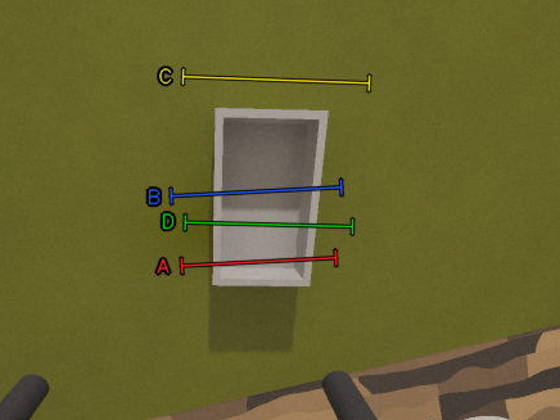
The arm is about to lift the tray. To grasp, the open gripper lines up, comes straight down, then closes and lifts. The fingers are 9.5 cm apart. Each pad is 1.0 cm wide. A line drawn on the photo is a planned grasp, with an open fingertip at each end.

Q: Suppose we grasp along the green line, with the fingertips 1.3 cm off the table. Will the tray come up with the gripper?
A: Yes.
